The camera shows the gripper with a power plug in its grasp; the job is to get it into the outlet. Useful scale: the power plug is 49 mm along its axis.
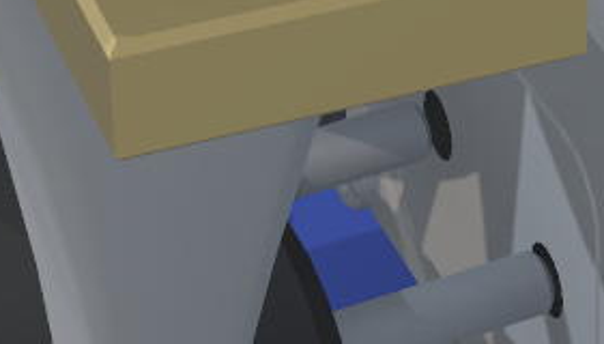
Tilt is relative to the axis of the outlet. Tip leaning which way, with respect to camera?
Away from the camera.

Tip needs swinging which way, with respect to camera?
Toward the camera.

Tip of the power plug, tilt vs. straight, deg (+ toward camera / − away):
-2°

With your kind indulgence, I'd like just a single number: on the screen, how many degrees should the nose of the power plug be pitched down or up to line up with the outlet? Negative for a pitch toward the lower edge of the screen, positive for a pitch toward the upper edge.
-3°

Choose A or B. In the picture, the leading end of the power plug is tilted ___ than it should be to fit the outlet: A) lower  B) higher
B

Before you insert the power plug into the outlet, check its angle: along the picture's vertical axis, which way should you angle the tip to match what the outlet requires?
Down
